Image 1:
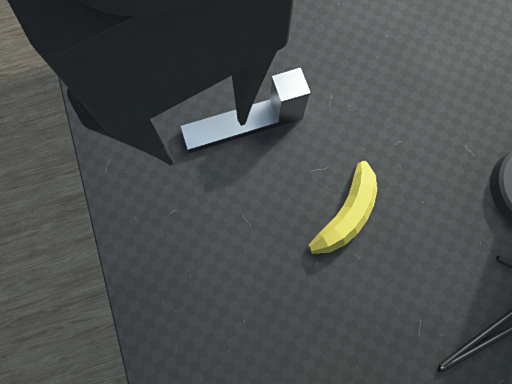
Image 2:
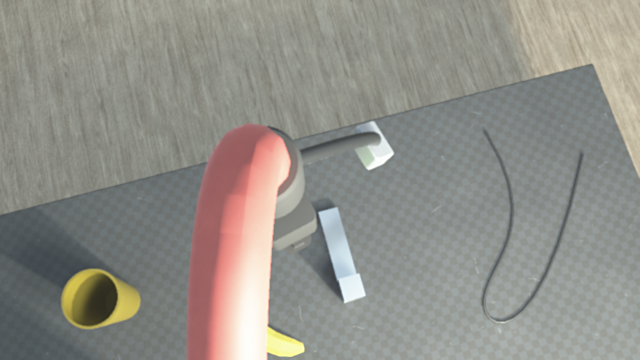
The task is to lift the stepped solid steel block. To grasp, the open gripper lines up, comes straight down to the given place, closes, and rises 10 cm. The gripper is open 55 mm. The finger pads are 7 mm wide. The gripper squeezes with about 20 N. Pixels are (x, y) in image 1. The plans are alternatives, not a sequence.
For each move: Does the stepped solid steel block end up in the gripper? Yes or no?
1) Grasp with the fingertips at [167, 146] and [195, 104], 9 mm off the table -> No
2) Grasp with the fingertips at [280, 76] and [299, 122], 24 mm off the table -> Yes
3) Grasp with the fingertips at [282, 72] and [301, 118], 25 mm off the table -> Yes
